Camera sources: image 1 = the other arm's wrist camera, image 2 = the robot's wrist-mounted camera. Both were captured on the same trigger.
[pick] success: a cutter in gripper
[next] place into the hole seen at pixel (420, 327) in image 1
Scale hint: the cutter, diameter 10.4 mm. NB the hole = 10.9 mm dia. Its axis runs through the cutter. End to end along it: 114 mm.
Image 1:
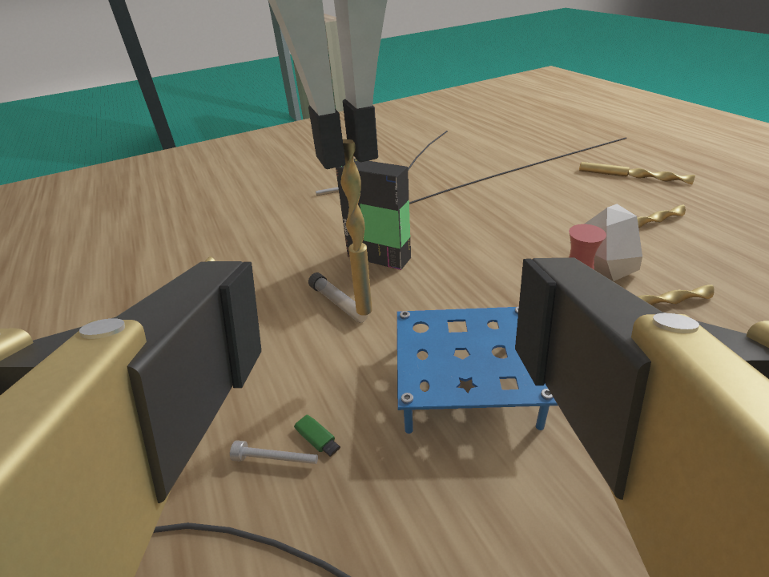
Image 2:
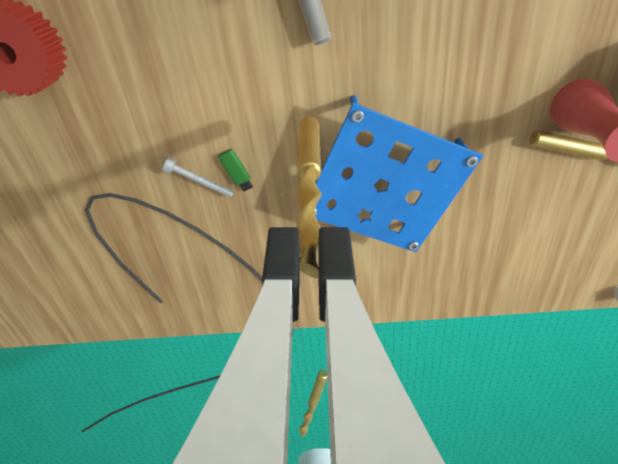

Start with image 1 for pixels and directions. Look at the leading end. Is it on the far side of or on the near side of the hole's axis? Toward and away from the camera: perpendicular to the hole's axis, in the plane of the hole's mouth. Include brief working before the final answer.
Image 1: leading end at (364, 311), hole at (420, 327)
Image 2: leading end at (309, 124), hole at (364, 139)
Let g be the gap along the axis, d the offset away from image 1's camera, and s the offset to the right in image 1
s ≈ -35.9 mm
In image 1 it looks 10.9 mm out along the axis: 0.73 g + 0.68 d + 0.05 s = 10.9
In image 2 it looks -15.8 mm out along the axis: 0.42 g - 0.73 d + 0.54 s = -15.8
Solving: g = 14.3 mm, d = 3.3 mm
Answer: Far side
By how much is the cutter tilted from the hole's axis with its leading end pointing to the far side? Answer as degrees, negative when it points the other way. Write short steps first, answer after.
If it were straight, the cutter would be seen about 50° from end-on
It's seen about 47° from end-on
Its rear end leans 50 - 47 = 3° to the near side, so its leading end points to the far side
Answer: 3
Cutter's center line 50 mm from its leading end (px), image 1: (357, 247)
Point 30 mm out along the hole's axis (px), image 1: (419, 291)
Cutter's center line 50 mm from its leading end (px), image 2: (309, 172)
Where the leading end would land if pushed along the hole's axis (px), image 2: (309, 114)
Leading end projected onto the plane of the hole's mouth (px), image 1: (366, 327)
